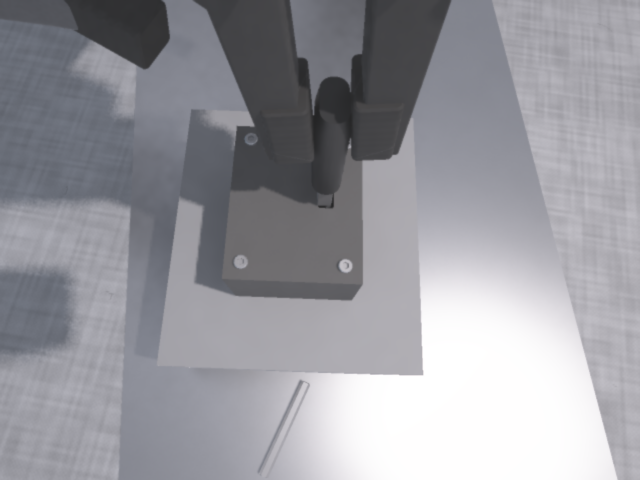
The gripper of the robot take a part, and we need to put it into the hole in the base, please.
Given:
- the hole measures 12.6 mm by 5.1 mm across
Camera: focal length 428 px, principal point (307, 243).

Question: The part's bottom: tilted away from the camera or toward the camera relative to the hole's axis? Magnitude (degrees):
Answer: Toward, 1°

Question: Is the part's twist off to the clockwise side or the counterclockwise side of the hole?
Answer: counterclockwise

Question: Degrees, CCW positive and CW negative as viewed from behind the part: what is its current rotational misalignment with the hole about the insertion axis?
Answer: 3°

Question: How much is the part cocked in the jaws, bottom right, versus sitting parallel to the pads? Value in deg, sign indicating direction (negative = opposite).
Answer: -5

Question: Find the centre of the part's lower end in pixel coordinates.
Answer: (323, 189)

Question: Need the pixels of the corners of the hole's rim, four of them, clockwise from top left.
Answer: (319, 172), (334, 173), (333, 208), (318, 207)

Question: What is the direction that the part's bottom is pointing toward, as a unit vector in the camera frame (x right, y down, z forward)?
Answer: [-0.02, 0.31, 0.95]

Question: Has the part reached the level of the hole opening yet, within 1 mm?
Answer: Yes

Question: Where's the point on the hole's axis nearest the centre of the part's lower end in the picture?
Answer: (326, 190)

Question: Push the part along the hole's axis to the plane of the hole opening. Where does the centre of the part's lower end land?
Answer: (323, 189)
